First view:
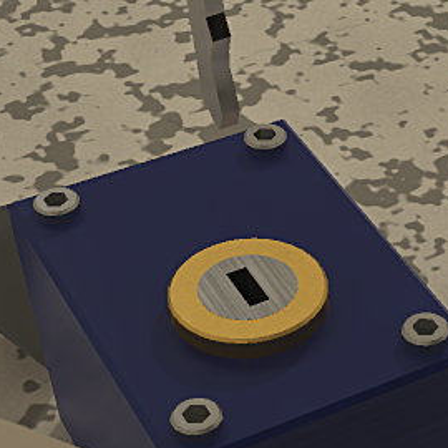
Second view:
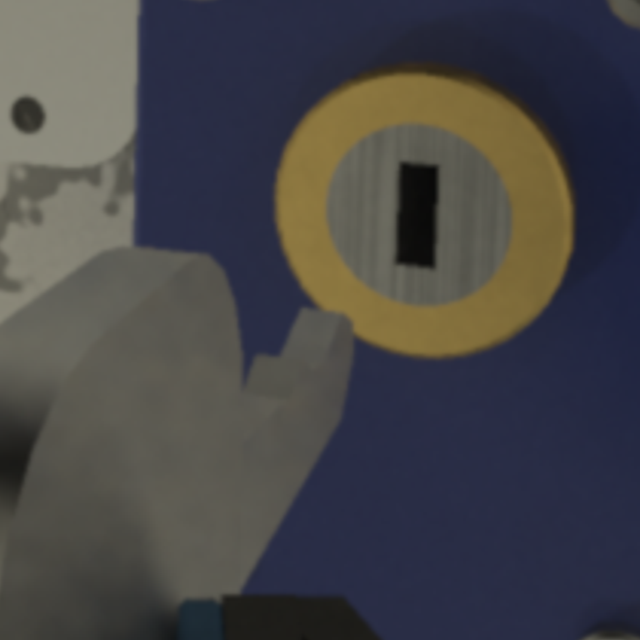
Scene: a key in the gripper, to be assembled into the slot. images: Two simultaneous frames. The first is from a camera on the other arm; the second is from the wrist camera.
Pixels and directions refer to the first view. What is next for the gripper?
Shift the key 1.0 mm toward the camera. Then slide it straight in.
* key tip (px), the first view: [225, 122]
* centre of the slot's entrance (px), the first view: [247, 286]
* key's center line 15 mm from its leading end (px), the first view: [208, 11]
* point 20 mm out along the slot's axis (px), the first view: [232, 158]
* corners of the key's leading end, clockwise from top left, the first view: [212, 120], [230, 114], [237, 123], [220, 129]
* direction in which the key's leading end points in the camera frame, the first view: [-0.02, 0.68, 0.73]
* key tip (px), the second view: [332, 337]
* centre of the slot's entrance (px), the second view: [417, 215]
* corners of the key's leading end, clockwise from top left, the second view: [313, 317], [353, 321], [352, 357], [312, 353]
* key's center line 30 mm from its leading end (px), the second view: [173, 566]
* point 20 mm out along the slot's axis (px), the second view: [353, 296]
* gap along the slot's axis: 24.6 mm
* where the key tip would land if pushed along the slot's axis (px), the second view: [415, 229]
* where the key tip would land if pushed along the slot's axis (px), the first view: [244, 282]
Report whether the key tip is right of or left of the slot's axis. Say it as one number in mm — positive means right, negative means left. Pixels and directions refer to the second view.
-0.1
